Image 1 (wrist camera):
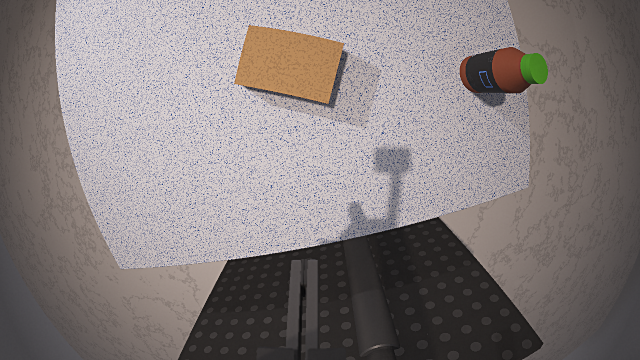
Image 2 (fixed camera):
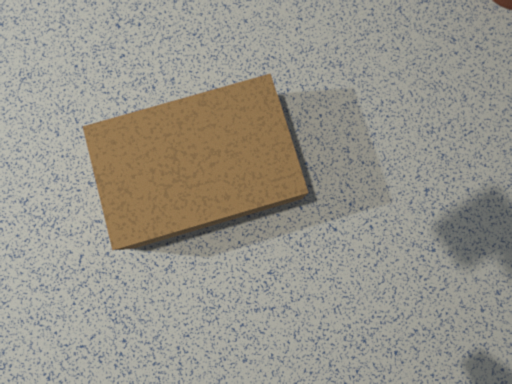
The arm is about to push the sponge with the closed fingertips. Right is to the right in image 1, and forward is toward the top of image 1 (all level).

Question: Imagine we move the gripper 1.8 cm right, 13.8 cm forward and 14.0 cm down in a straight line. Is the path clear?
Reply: Yes.
